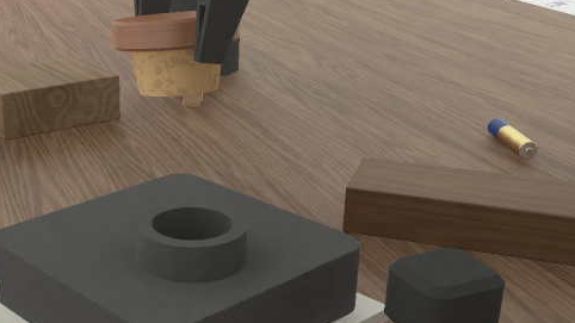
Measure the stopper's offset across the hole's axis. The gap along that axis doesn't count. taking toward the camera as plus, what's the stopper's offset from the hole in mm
+23 mm
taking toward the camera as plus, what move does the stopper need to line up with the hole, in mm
-23 mm
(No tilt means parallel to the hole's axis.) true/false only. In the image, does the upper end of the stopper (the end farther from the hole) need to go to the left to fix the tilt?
false
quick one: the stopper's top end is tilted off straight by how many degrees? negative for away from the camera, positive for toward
-8°
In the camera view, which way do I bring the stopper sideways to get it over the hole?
To the right
